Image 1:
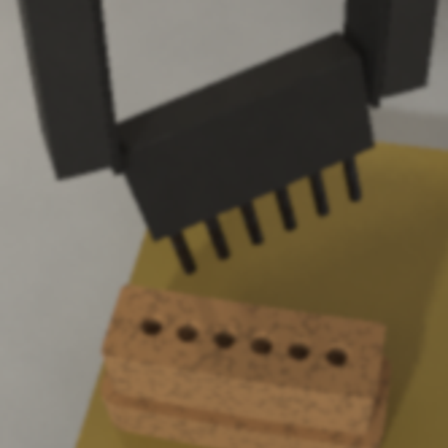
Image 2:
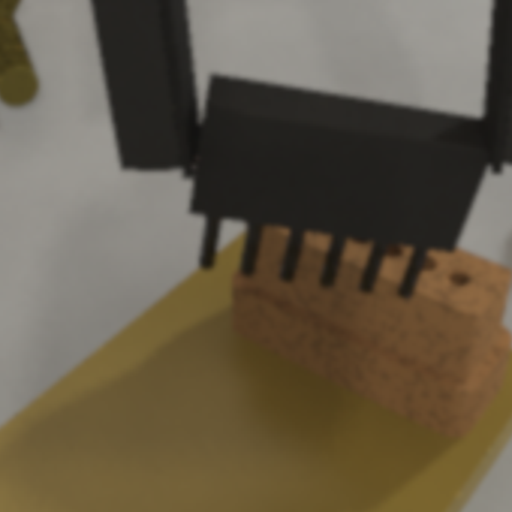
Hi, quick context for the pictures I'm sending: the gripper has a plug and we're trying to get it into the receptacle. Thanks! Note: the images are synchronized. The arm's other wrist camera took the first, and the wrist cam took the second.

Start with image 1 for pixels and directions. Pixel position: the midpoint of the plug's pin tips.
(274, 233)
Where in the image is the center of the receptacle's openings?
(243, 340)
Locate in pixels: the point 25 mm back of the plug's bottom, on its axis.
(235, 104)
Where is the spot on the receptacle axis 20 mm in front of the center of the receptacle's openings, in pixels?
(237, 258)
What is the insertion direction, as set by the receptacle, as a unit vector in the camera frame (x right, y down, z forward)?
[0.05, 0.70, 0.72]
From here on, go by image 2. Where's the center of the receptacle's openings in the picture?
(376, 242)
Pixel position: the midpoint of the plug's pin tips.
(306, 279)
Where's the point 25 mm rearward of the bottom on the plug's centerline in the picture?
(347, 127)
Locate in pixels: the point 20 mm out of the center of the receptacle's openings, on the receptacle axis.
(389, 118)
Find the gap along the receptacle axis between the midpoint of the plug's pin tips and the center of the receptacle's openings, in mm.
3.4 mm
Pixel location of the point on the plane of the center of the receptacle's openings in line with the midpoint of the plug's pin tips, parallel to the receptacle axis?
(305, 300)
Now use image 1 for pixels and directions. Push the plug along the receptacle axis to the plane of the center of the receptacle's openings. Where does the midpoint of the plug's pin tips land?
(274, 247)
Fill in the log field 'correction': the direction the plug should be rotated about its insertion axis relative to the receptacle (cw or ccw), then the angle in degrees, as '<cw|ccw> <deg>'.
cw 33
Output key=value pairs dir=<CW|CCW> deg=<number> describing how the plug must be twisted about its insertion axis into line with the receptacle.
dir=CW deg=33
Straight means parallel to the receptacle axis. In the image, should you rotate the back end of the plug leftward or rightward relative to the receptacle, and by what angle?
Rightward, 10°
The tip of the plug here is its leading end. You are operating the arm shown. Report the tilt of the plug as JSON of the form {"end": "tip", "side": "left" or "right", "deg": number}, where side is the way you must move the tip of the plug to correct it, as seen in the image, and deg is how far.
{"end": "tip", "side": "left", "deg": 10}
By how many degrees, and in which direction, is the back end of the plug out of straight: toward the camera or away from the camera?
4°, away from the camera
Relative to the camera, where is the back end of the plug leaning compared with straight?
Away from the camera
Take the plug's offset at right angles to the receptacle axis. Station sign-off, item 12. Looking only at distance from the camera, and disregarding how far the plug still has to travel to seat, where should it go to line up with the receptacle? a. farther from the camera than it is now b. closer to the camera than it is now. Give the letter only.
b
